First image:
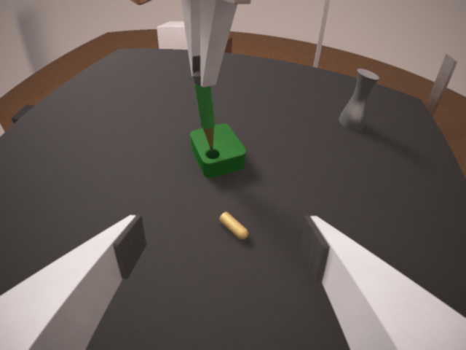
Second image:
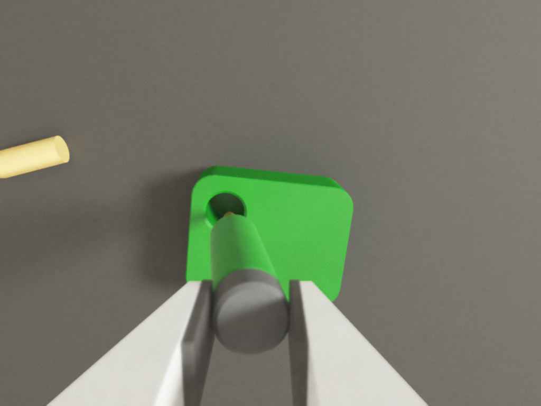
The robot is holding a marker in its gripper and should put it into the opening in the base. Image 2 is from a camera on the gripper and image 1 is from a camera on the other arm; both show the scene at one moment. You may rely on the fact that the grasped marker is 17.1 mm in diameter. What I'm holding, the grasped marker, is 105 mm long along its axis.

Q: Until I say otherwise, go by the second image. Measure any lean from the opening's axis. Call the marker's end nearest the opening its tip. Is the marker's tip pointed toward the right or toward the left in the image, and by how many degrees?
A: Toward the left, 5°

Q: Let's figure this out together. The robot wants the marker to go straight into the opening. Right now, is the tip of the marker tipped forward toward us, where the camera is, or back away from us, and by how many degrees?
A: Back away from us, 4 degrees.

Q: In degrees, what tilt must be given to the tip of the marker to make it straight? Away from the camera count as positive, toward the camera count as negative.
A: -4°

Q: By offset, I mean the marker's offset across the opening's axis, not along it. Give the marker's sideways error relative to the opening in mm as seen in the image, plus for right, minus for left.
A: +2 mm

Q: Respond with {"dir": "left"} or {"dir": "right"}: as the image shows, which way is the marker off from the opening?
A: {"dir": "right"}

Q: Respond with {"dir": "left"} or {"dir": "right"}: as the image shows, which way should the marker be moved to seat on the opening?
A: {"dir": "left"}
